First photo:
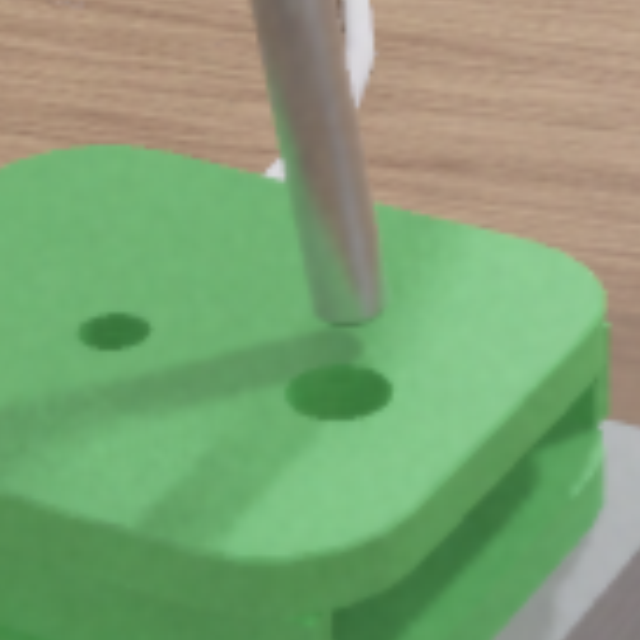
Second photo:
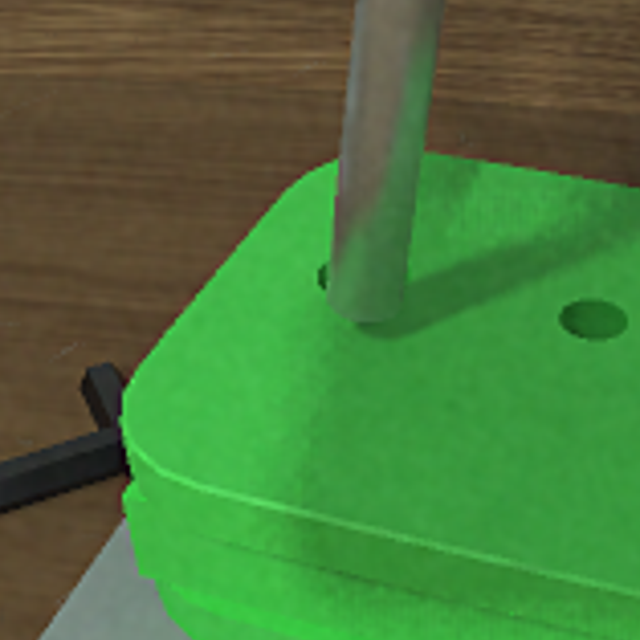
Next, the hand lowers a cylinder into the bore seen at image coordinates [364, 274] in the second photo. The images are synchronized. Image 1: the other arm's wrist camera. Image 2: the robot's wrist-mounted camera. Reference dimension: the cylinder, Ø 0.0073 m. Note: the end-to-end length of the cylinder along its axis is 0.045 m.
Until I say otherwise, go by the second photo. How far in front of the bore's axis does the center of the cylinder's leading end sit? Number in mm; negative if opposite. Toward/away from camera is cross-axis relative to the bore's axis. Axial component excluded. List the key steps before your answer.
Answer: The second photo: bottom at x=363, y=306, bore at x=364, y=274
The first photo: bottom at x=353, y=315, bore at x=339, y=392
Let g be the gap along the axis, d the offset away from the second photo's camera, and s the offset to the right in the second photo
s ≈ -0.3 mm
In the second photo it looks -3.0 mm out along the axis: 0.83 g + 0.56 d = -3.0
In the first photo it looks 7.0 mm out along the axis: 0.86 g - 0.51 d + 0.08 s = 7.0
Solving: g = 2.7 mm, d = -9.3 mm
Answer: 9.3

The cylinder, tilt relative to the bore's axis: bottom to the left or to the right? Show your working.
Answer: Bottom at x=363, y=306
30 mm back along its center line: x=398, y=24
If it were straight, that would be at x=351, y=14
The difference has a component of 46.4 px to the right
At about 12.13 px/mm, that's 46.4 / 12.13 = 3.8 mm
Its upper end leans asin(3.8 / 30) = 7° that way, so its bottom points to the left
Answer: left

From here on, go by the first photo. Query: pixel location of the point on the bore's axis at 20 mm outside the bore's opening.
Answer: x=325, y=189

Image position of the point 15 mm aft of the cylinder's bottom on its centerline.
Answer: x=323, y=161

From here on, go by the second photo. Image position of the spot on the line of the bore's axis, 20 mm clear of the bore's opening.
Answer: x=357, y=98

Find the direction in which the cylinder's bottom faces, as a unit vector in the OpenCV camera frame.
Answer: [-0.15, 0.72, 0.68]

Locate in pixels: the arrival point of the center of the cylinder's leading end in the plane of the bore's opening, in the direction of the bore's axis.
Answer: x=364, y=329

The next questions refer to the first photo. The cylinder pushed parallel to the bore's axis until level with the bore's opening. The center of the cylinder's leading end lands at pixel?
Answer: x=355, y=340
